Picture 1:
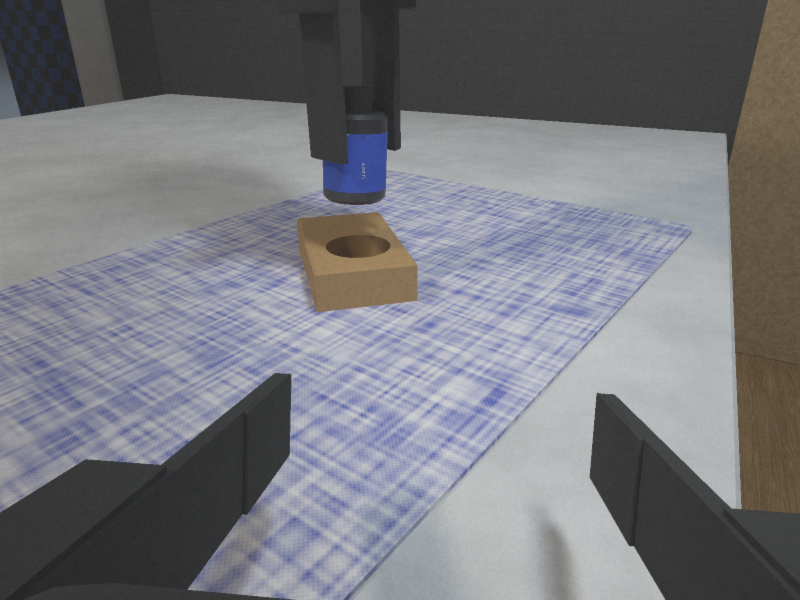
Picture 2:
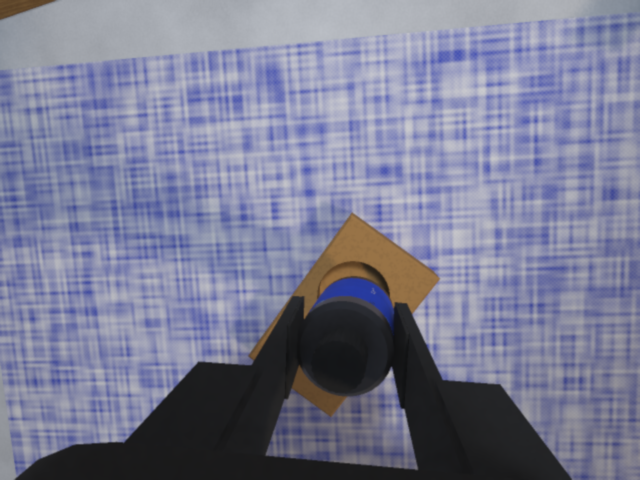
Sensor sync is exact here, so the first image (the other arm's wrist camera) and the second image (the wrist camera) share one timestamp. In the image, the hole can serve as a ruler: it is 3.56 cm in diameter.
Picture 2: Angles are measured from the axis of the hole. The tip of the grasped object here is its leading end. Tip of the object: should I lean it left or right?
Left.
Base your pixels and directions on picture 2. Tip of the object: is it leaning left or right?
Right.
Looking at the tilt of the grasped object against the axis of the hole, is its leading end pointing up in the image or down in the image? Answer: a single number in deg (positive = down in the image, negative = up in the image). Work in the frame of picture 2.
-0.4
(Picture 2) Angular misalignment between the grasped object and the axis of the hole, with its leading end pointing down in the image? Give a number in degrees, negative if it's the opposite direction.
-0.4
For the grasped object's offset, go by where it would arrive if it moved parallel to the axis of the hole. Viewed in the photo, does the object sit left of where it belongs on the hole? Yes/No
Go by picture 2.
No
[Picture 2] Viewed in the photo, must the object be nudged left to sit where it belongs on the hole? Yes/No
Yes
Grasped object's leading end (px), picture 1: (354, 198)
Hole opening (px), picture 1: (358, 245)
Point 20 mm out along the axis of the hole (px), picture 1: (357, 210)
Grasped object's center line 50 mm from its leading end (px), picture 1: (355, 98)
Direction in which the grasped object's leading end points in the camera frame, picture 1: [-0.04, 0.92, 0.38]
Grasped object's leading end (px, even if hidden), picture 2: (355, 312)
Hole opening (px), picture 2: (353, 297)
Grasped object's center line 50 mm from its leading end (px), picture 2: (340, 359)
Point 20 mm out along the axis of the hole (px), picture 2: (352, 308)
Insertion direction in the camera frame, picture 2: [0.10, -0.11, 0.99]
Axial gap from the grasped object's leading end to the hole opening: 27 mm
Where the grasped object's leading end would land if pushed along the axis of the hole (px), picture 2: (356, 297)
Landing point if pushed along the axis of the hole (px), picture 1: (356, 246)
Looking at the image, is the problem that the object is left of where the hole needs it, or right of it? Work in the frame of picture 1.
It's left of it.
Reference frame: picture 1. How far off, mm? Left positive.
1 mm
